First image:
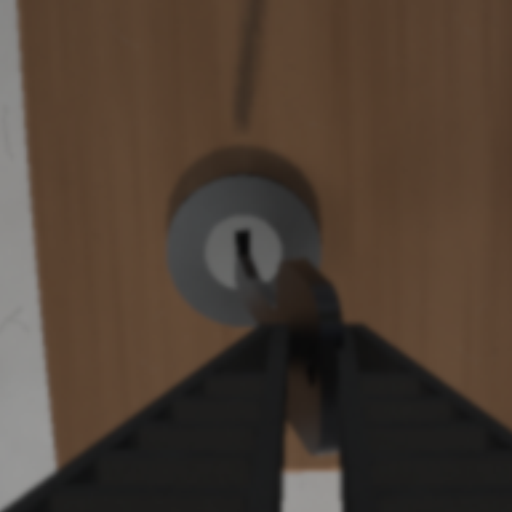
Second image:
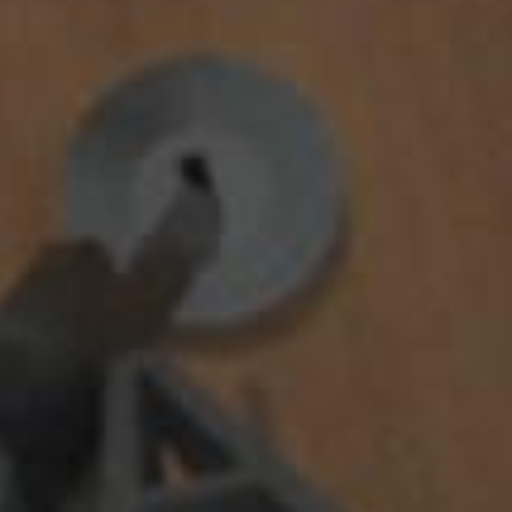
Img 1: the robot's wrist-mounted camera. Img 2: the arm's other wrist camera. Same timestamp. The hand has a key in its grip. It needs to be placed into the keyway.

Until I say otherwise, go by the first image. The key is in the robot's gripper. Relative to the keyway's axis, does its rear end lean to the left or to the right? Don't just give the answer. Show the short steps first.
Tip at (240, 270)
50 mm back along its center line: (317, 366)
If it were straight, that would be at (220, 363)
The difference has a component of 96.1 px to the right
At about 7.23 px/mm, that's 96.1 / 7.23 = 13.3 mm
Its rear end leans asin(13.3 / 50) = 15° that way, so its tip points to the left
Final answer: right
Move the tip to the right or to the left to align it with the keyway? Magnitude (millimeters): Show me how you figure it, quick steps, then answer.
Tip at (240, 270), keyway at (243, 252)
Gap along the axis ≈ 9.6 mm
Pushed straight in, it lands at (243, 256)
Its miss has a component of 0.2 px to the left
Scale that way ≈ 5.46 px/mm
Offset = 0.2 / 5.46 = 0.0 mm
Final answer: 0.0 mm
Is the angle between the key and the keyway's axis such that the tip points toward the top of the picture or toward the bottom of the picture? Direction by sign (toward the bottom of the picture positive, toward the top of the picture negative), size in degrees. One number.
-1
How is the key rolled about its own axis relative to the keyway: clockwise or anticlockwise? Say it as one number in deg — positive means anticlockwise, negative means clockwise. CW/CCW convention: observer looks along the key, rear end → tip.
-2
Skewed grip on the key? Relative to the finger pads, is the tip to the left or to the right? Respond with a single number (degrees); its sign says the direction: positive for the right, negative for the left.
-15
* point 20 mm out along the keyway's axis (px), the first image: (237, 282)
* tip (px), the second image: (205, 216)
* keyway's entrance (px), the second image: (201, 193)
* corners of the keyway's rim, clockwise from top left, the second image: (176, 158), (203, 150), (225, 228), (198, 235)
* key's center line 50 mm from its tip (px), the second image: (62, 454)
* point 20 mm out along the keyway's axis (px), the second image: (213, 259)
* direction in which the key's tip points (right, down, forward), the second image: [0.31, -0.32, 0.90]
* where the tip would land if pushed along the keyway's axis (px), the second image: (199, 187)
